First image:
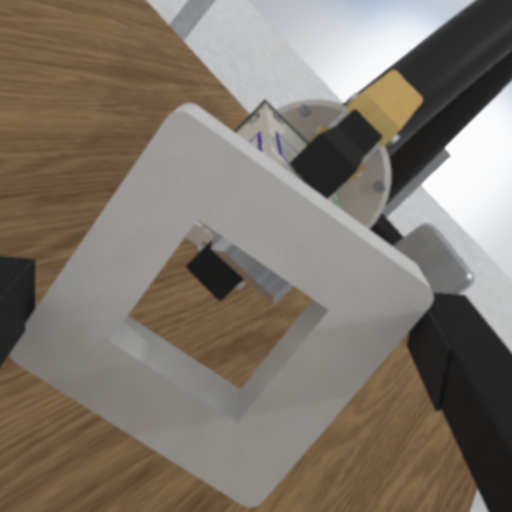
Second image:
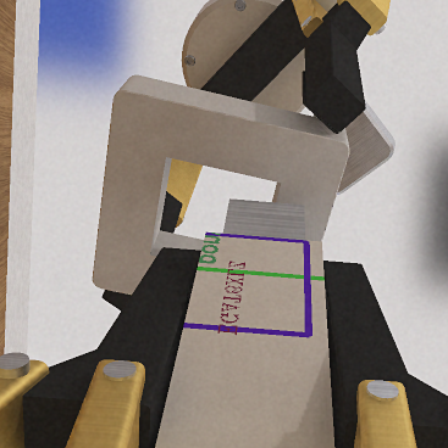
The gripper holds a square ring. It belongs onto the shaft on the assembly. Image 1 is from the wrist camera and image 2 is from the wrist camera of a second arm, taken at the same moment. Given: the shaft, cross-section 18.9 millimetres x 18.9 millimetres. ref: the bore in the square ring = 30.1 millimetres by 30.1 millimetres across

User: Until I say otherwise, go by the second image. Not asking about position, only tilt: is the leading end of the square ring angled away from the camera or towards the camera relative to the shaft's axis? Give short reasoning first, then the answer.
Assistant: Leading end at (213, 220)
10 mm back along its center line: (217, 203)
If it were straight, that would be at (217, 201)
The difference has a component of 1.6 px away from the camera
At about 3.07 px/mm, that's 1.6 / 3.07 = 0.5 mm
Its tail end leans asin(0.5 / 10) = 3° that way, so its leading end points towards the camera
So: Towards
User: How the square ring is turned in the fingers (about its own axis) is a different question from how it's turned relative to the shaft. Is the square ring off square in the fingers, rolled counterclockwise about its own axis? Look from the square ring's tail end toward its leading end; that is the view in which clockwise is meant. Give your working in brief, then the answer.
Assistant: Across its leading end, its midline runs from (101, 195) to (321, 243)
Square in the fingers, that would run from (124, 147) to (293, 285)
So it's rolled about 31° clockwise
So: No
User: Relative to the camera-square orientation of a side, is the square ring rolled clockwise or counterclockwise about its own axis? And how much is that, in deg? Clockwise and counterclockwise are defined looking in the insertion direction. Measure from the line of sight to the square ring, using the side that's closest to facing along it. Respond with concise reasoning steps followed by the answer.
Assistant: Across its leading end, its midline runs from (101, 195) to (321, 243)
Square to the camera, that would run from (101, 193) to (320, 246)
So it's rolled about 1° clockwise
So: 1° clockwise
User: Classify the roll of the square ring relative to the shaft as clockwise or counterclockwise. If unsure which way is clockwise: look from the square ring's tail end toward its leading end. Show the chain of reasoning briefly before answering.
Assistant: Across its leading end, its midline runs from (101, 195) to (321, 243)
Matched to the shaft, that would run from (101, 210) to (324, 229)
So it's rolled about 9° counterclockwise
So: Counterclockwise
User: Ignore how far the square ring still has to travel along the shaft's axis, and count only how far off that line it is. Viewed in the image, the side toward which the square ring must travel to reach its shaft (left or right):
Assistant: Right
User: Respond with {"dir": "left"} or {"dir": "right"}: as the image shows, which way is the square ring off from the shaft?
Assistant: {"dir": "left"}
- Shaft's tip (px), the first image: (273, 251)
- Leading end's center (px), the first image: (223, 299)
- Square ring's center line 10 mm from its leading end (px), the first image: (219, 317)
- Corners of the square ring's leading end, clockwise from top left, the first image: (185, 96), (425, 270), (255, 472), (27, 326)
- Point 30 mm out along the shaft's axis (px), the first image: (278, 309)
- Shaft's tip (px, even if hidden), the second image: (264, 229)
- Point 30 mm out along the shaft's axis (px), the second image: (269, 176)
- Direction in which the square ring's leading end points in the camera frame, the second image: [-0.02, 0.47, -0.88]
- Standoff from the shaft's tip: 4.3 mm
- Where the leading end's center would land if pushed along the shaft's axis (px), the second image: (211, 228)
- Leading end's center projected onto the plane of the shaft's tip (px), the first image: (224, 291)
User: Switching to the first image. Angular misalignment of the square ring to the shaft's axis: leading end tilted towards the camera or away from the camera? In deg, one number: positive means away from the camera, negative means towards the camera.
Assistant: +2
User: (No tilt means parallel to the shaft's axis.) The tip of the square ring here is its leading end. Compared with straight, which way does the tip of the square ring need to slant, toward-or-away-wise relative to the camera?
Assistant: Toward the camera
